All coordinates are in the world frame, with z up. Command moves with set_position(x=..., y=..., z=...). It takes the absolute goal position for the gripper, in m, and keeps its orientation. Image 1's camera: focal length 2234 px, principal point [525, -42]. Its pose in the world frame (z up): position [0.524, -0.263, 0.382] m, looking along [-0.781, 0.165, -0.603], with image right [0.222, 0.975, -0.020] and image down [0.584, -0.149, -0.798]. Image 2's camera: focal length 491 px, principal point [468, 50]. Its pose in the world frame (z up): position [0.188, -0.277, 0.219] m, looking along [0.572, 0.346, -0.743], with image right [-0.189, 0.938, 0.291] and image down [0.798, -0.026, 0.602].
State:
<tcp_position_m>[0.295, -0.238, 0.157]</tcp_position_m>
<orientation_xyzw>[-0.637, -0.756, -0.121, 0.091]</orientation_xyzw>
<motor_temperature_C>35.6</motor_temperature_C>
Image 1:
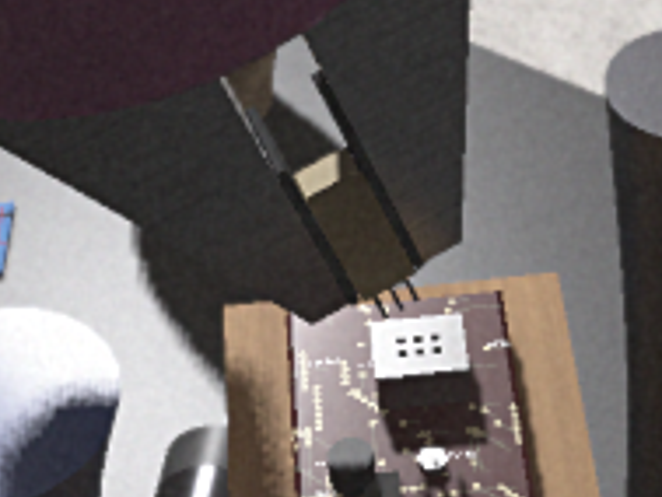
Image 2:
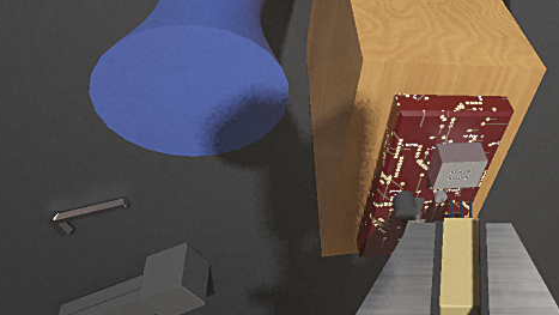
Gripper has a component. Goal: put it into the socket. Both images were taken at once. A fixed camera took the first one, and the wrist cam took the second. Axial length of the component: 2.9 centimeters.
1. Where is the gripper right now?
[0.295, -0.238, 0.157]

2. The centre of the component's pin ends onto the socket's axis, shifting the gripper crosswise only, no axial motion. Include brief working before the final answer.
Now at [0.295, -0.238, 0.157]
Move by [0.000, 0.003, 0.000]
x: 0.295 + 0.000 = 0.295
y: -0.238 + 0.003 = -0.235
z: 0.157 + 0.000 = 0.157
Answer: set_position(x=0.295, y=-0.235, z=0.157)
